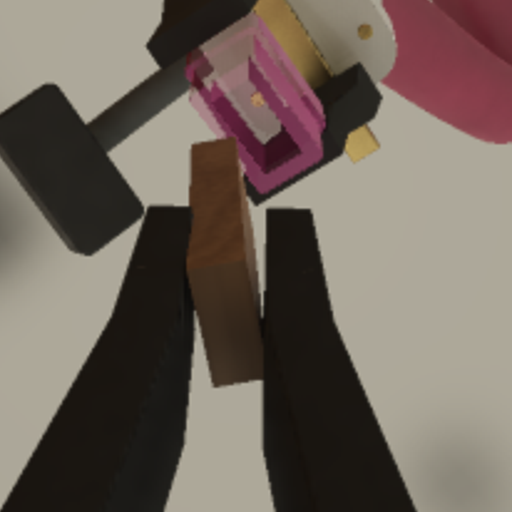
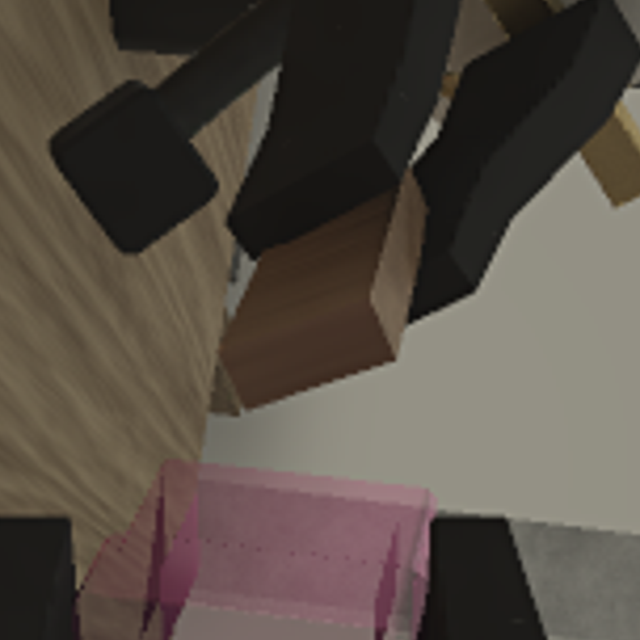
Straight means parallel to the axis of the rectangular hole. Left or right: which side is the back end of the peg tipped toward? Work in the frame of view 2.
Left
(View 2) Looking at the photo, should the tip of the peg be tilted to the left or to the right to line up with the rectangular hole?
To the left.
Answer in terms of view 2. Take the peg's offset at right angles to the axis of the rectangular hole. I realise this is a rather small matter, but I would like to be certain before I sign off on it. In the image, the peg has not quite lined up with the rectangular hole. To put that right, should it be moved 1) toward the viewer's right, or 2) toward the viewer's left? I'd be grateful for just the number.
1
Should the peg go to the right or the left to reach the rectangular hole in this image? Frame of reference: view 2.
The right
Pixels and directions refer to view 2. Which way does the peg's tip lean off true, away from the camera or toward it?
Toward
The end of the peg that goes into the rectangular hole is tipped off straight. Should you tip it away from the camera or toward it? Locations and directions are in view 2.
away
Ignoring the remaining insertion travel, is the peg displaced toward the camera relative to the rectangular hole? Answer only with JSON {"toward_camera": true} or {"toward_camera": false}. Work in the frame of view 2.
{"toward_camera": true}
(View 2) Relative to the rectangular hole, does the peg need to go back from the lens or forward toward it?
Back from the lens, 2.9 mm.
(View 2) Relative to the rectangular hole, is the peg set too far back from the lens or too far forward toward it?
Too far forward toward the lens, 2.9 mm.
